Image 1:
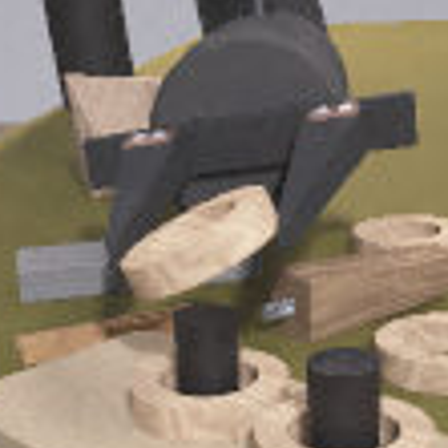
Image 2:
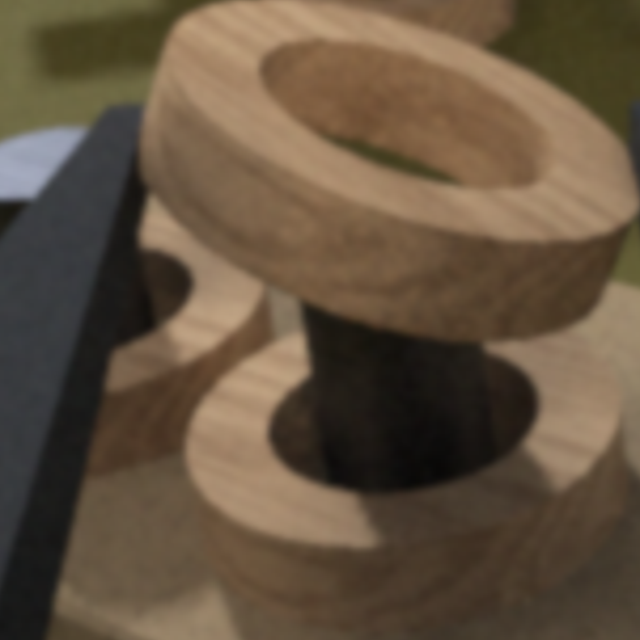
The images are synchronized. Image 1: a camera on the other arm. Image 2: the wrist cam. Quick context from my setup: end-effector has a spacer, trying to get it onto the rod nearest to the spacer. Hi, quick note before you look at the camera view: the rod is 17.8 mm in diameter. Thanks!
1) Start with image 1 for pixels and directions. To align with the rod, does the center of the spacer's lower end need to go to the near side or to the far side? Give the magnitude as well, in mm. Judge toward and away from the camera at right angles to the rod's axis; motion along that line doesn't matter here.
12.0 mm to the near side
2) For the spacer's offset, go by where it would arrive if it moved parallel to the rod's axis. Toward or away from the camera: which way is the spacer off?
Away from the camera
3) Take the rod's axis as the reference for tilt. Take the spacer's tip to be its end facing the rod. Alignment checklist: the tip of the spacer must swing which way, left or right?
left
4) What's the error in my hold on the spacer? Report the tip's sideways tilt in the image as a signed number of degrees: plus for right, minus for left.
24°
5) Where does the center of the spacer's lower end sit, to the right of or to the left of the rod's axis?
right
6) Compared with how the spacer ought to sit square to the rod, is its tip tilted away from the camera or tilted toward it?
Toward it
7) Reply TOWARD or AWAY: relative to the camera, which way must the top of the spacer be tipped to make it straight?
TOWARD
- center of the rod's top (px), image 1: (205, 314)
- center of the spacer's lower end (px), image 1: (207, 259)
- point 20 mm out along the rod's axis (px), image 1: (202, 242)
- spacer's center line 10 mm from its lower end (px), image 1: (190, 227)
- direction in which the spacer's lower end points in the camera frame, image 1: [0.47, 0.81, 0.36]
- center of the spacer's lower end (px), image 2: (375, 208)
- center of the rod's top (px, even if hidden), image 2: (383, 259)
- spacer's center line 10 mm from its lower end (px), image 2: (409, 112)
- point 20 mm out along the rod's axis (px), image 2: (359, 75)
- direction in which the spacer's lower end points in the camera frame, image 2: [-0.34, 0.88, 0.33]
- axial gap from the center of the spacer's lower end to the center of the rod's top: 11.8 mm
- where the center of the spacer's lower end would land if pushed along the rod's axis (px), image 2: (390, 319)
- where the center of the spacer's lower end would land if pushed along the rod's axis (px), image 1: (209, 300)
